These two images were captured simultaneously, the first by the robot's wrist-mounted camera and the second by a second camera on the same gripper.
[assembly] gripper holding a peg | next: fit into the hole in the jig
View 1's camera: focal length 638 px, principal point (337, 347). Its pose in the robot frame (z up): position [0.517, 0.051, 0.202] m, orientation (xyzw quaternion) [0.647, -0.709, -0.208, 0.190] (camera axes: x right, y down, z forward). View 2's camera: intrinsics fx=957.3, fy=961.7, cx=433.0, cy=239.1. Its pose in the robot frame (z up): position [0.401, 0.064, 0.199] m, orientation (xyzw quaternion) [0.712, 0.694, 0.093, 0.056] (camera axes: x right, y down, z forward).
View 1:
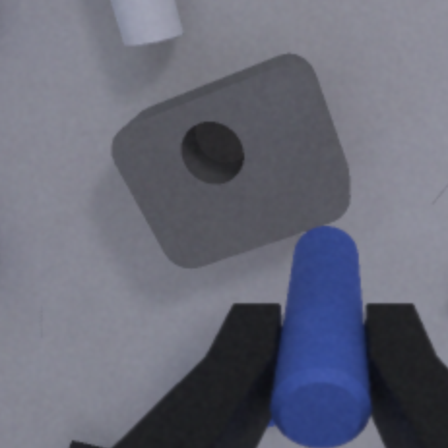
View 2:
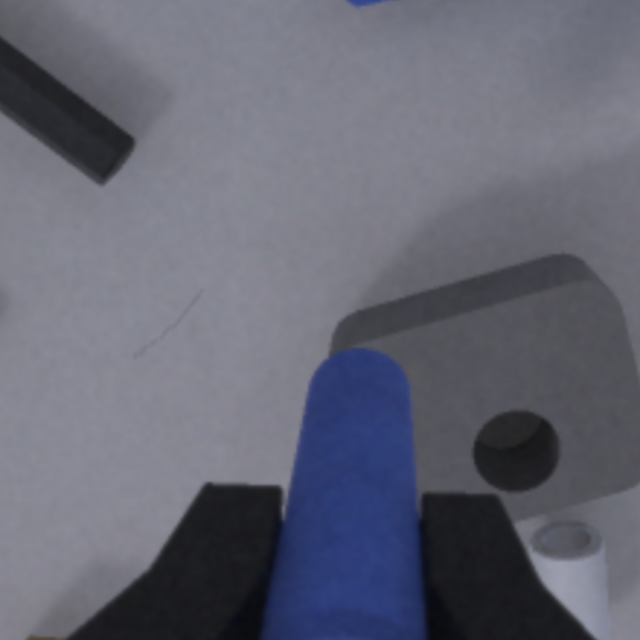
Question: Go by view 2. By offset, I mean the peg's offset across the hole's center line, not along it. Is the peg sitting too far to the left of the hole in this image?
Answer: Yes
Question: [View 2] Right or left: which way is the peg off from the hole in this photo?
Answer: It's off to the left.
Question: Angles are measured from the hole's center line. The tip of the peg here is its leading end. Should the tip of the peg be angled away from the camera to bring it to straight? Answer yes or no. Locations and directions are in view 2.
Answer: yes
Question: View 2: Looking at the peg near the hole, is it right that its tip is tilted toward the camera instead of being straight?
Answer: Yes
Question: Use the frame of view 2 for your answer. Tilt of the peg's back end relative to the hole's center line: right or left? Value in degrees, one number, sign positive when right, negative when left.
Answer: -1
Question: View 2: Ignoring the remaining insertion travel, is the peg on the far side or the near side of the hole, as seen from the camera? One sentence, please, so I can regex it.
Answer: It is on the near side.
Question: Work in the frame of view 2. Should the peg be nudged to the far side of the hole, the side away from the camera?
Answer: Yes
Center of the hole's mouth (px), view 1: (212, 153)
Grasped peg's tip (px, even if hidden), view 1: (326, 254)
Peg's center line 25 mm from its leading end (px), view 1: (324, 300)
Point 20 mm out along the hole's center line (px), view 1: (198, 178)
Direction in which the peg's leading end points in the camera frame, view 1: [0.00, -0.50, 0.86]
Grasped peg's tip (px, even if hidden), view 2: (359, 392)
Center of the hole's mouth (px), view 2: (516, 451)
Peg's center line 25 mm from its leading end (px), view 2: (354, 472)
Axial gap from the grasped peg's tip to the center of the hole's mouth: 21.2 mm
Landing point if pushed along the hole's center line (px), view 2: (362, 347)
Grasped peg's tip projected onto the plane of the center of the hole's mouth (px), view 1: (327, 221)
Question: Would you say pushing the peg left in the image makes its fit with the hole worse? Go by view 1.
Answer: No
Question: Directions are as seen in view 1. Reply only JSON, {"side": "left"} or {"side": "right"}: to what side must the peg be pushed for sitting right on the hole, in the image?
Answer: {"side": "left"}
